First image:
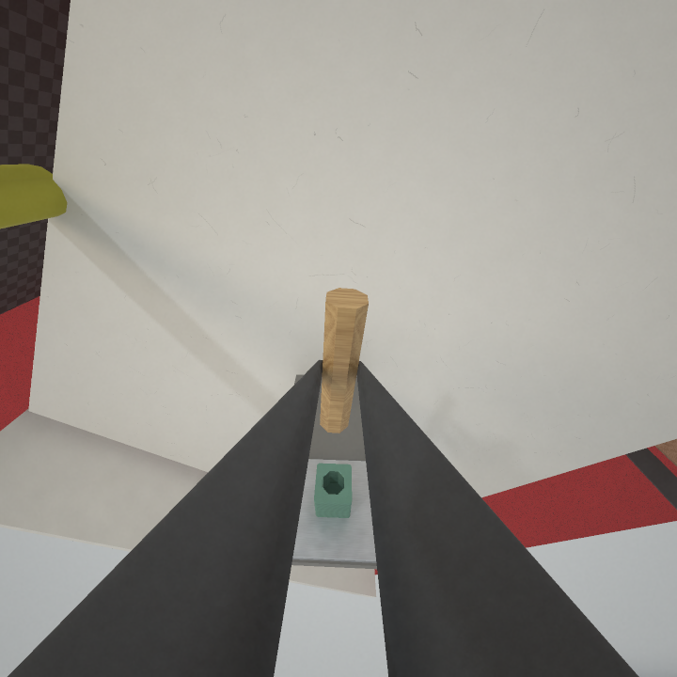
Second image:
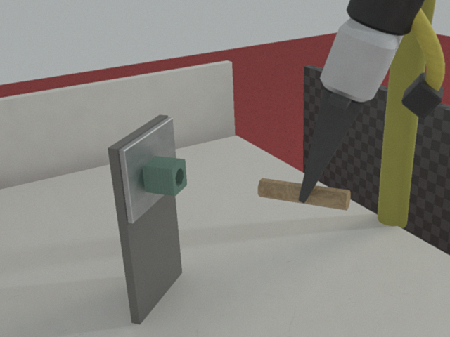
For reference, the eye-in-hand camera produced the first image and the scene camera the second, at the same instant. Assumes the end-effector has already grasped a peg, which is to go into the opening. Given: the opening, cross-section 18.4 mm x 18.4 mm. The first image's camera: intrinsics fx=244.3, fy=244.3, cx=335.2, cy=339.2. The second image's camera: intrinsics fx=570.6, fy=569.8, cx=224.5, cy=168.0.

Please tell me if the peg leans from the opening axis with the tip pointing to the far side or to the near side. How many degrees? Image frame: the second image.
Far side, 3°

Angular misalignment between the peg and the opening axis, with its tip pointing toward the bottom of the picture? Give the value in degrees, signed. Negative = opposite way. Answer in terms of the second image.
-1

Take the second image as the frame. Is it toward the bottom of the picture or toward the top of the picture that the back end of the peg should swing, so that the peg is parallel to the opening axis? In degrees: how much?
Up, 1°
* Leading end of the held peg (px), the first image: (334, 420)
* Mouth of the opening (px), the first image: (333, 482)
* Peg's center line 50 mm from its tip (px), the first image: (340, 362)
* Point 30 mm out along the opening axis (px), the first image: (333, 465)
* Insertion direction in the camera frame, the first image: [-0.01, 0.79, 0.61]
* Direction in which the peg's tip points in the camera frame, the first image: [-0.07, 0.79, 0.61]
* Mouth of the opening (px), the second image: (179, 177)
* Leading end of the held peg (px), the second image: (260, 187)
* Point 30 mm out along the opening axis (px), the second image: (206, 180)
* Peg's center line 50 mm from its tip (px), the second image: (309, 194)
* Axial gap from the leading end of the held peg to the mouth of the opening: 89.0 mm
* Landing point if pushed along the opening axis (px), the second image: (179, 177)
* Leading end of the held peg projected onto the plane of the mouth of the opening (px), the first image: (333, 482)

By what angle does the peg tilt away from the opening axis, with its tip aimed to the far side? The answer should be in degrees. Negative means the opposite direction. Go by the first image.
0
